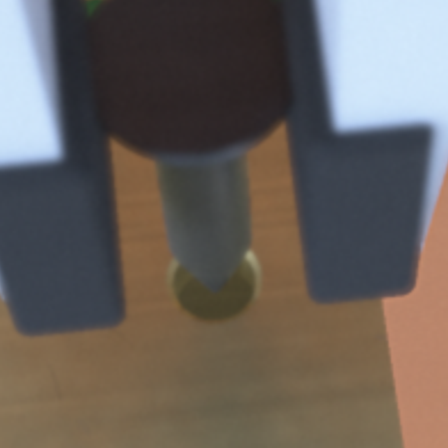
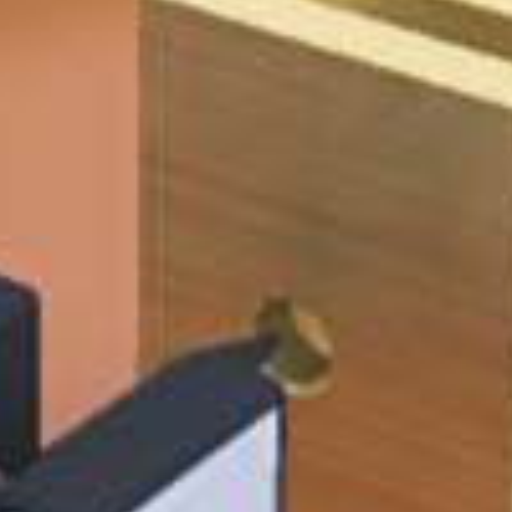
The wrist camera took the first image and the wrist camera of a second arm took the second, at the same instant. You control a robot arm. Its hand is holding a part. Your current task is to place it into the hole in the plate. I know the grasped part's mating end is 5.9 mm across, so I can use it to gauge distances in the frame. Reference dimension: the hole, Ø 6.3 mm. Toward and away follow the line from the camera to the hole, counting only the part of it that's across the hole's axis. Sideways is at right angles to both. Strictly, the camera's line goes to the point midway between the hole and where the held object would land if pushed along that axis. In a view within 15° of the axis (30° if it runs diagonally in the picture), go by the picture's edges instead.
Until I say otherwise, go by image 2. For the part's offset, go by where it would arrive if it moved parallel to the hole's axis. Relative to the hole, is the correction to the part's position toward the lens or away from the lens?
Away from the lens
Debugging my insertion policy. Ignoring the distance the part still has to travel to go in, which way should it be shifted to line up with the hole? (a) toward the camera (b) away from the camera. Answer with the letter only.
b
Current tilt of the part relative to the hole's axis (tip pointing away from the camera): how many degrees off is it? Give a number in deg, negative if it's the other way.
0
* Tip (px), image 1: (215, 286)
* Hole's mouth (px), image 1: (214, 279)
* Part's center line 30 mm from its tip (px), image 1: (193, 85)
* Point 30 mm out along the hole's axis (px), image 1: (191, 80)
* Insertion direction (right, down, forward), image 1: [-0.06, 0.38, 0.92]
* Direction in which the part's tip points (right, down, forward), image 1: [-0.06, 0.38, 0.92]
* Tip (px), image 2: (273, 339)
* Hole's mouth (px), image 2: (288, 346)
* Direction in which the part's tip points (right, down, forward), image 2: [0.60, -0.33, 0.73]
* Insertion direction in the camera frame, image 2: [0.60, -0.33, 0.73]
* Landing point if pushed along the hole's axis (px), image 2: (288, 328)
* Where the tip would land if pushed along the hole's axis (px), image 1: (216, 295)
